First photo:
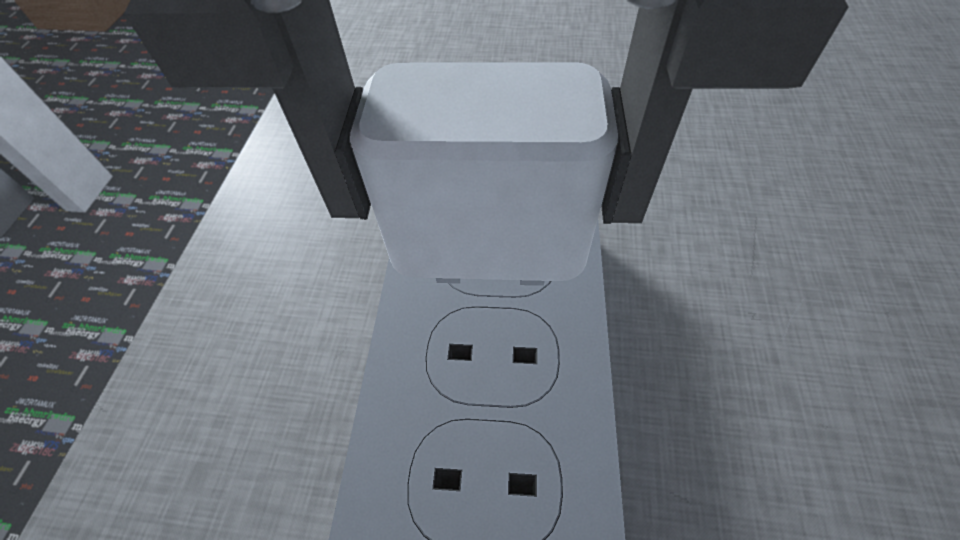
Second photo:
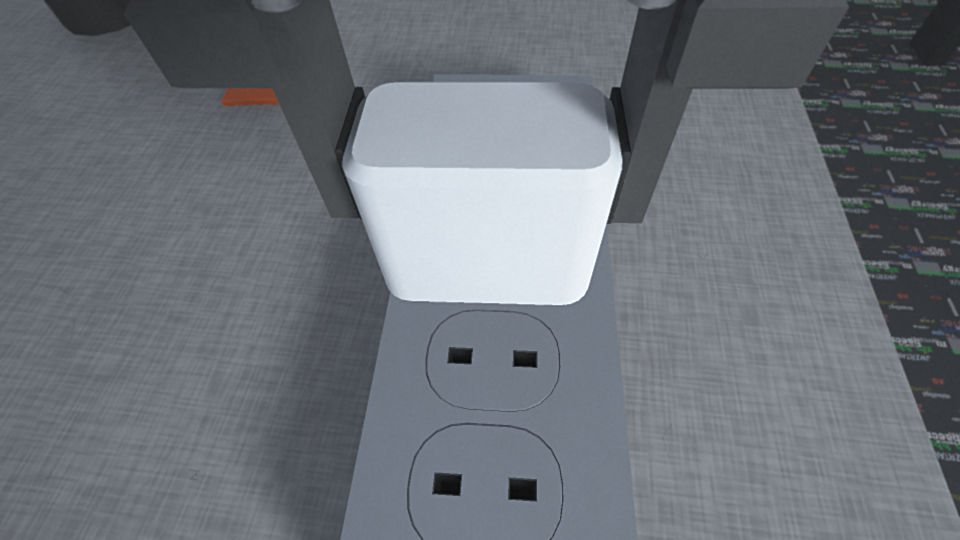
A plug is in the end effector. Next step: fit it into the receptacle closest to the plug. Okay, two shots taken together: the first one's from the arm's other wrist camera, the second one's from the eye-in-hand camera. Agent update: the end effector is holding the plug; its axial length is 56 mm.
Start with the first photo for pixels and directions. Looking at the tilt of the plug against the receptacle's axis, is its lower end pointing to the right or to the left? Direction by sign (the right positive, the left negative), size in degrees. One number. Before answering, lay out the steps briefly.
Lower end at [490, 278]
50 mm back along its center line: [484, 129]
If it were straight, that would be at [484, 129]
The difference has a component of 0.0 px to the left
At about 5.54 px/mm, that's 0.0 / 5.54 = 0.0 mm
Its back end leans asin(0.0 / 50) = 0° that way
Final answer: 0
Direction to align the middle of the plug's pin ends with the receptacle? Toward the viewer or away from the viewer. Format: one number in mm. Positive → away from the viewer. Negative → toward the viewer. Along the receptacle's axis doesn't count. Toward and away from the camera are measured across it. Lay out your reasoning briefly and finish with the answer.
The first photo: lower end at [490, 278], receptacle at [492, 353]
The second photo: lower end at [489, 298], receptacle at [492, 357]
Let g be the gap along the axis, d the offset away from the first photo's camera, and s the offset to the right in the first photo
s ≈ 0.2 mm
In the first photo it looks 19.7 mm out along the axis: 0.41 g + 0.91 d = 19.7
In the second photo it looks 15.2 mm out along the axis: 0.4 g - 0.92 d = 15.2
Solving: g = 43.1 mm, d = 2.2 mm
Final answer: -2.2
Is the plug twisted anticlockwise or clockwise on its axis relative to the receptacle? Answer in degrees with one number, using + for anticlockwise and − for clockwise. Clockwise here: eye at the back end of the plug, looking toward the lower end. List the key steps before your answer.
Across its lower end, its midline runs from [437, 277] to [543, 280]
Matched to the receptacle, that would run from [437, 276] to [543, 281]
So it's rolled about 1° anticlockwise
Final answer: 1
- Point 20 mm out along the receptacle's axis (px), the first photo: [491, 326]
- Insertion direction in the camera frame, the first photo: [0.04, 0.56, 0.83]
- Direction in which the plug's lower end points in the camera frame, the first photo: [0.04, 0.56, 0.83]
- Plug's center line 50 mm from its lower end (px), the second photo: [482, 152]
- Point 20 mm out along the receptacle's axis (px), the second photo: [491, 330]
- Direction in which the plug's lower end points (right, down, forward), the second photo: [0.04, 0.56, 0.83]
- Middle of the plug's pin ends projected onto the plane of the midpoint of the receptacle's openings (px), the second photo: [492, 363]
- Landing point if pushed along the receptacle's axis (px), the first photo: [492, 347]
